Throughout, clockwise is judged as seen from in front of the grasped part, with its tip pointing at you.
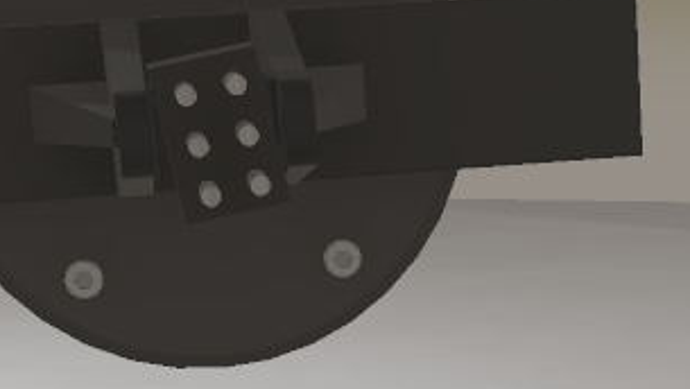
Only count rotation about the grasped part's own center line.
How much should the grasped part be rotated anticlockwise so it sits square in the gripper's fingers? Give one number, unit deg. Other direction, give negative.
-9
